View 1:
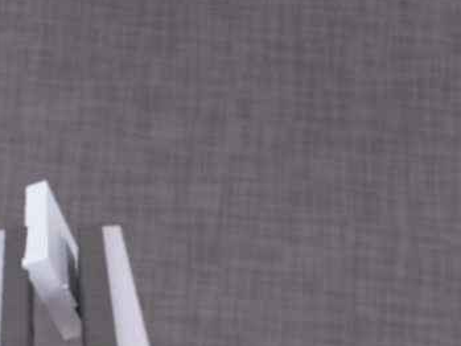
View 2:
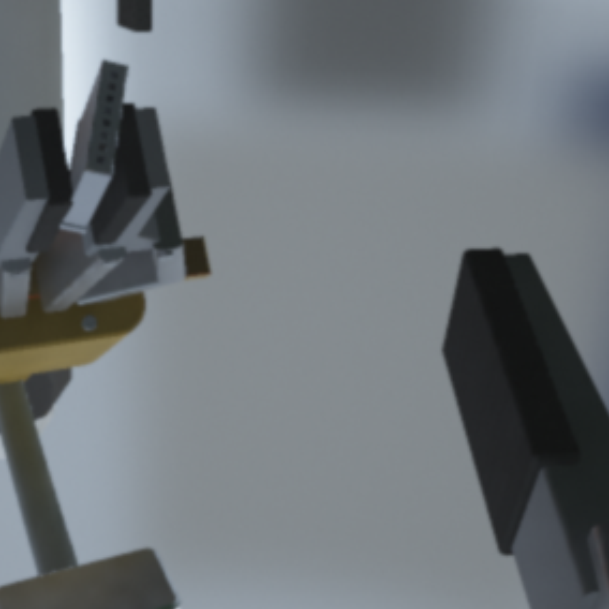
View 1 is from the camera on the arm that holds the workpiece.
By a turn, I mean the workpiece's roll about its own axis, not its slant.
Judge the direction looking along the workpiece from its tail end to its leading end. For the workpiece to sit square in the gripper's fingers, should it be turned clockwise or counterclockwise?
Clockwise
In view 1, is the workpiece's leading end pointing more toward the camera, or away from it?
Away
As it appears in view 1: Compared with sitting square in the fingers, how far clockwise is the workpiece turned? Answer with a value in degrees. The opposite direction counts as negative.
-19.3
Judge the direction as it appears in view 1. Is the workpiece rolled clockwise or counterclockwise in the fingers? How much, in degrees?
19.3° counterclockwise
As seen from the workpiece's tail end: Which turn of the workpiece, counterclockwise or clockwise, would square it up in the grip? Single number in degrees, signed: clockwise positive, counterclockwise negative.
19.3
